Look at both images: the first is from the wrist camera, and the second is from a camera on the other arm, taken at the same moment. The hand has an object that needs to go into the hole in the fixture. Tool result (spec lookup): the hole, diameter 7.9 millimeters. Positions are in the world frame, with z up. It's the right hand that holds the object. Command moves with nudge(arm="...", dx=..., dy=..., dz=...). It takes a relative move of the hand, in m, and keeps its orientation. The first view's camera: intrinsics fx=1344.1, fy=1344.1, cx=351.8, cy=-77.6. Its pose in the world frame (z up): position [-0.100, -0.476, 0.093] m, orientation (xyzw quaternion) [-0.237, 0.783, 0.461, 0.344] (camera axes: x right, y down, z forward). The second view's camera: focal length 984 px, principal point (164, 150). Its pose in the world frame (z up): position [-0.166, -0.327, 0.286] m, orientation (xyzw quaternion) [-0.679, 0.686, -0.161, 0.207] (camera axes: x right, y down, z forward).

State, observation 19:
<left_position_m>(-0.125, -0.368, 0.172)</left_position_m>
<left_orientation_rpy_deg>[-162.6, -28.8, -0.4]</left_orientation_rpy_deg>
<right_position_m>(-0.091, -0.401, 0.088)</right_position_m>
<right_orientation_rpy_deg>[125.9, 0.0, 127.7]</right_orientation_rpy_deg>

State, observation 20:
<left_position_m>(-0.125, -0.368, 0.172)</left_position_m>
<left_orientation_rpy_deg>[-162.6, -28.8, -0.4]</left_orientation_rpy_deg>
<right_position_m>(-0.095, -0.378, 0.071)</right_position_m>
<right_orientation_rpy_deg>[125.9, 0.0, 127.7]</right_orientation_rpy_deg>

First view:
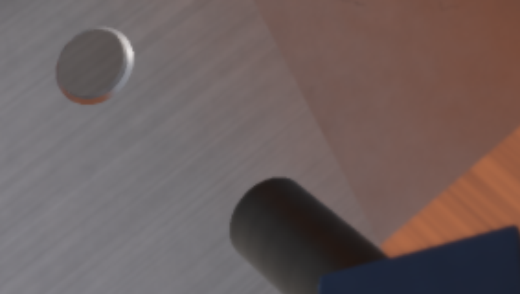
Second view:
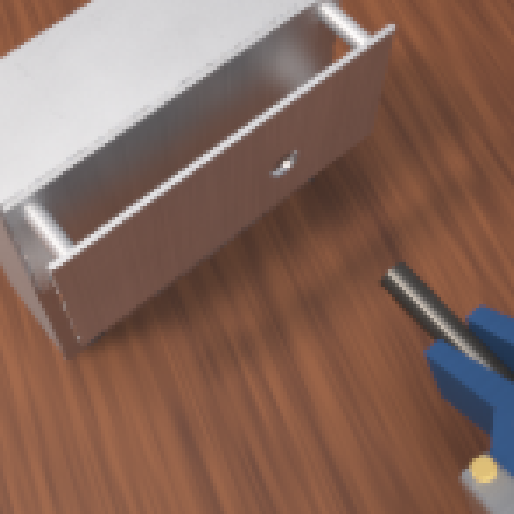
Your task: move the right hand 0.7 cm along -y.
nudge(arm="right", dx=0.000, dy=-0.007, dz=0.000)

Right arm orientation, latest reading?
[125.9, 0.0, 127.7]

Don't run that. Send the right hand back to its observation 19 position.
nudge(arm="right", dx=0.004, dy=-0.023, dz=0.017)
